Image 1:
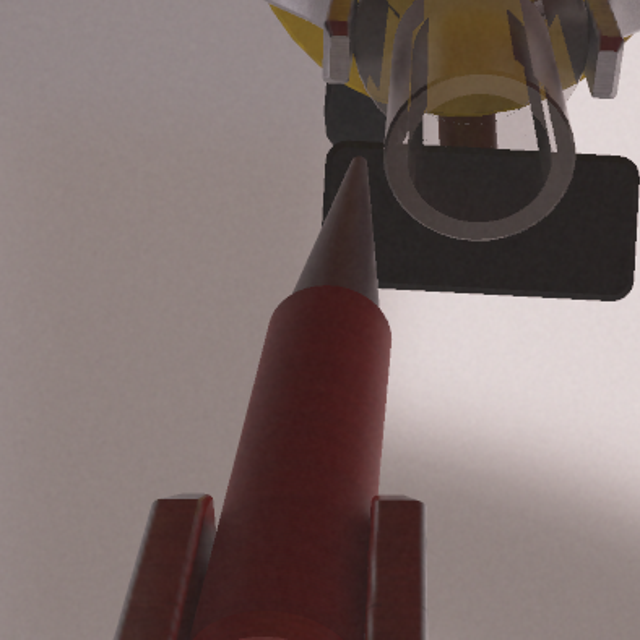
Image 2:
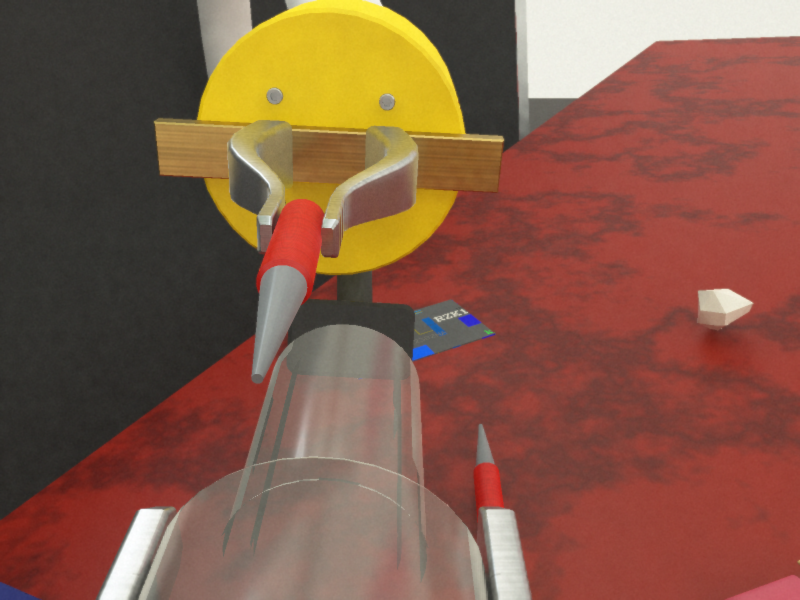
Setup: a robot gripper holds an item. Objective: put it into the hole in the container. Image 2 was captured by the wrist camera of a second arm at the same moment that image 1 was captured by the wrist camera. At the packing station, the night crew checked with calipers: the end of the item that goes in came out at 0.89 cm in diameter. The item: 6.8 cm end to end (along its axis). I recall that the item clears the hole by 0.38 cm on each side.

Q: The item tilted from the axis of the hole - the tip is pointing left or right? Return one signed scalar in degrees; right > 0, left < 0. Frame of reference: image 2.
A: 1.1
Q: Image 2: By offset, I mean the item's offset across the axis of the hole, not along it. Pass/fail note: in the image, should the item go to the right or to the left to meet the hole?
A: To the right
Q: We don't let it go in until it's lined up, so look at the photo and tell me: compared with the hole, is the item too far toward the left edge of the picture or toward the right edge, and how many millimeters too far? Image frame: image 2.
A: Toward the left edge, 13.2 mm
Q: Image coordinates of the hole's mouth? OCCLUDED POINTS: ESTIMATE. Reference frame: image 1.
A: [479, 159]
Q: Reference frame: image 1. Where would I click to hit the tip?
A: [359, 163]
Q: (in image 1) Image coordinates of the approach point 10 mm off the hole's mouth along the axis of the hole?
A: [482, 202]
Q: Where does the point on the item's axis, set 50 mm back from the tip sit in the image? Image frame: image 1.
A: [306, 474]
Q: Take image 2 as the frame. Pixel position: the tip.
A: [257, 378]
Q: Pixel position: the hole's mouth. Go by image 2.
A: [345, 387]
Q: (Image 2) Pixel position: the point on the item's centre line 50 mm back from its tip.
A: [294, 249]
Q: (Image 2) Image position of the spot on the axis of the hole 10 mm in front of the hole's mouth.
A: [349, 353]
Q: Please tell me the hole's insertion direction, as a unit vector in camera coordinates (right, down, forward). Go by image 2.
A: [0.00, 0.45, -0.89]
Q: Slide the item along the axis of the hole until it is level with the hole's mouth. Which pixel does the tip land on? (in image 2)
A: [254, 387]
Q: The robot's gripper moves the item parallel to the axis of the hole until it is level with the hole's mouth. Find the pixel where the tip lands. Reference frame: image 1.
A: [360, 153]
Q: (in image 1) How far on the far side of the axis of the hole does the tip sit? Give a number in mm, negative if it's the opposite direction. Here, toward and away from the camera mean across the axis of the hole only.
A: -0.3
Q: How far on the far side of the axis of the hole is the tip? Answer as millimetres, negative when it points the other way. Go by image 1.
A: -0.3
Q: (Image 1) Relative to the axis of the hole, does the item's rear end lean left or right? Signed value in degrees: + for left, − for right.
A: 1.1
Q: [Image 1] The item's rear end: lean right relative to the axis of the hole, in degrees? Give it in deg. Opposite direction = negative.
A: -1.1
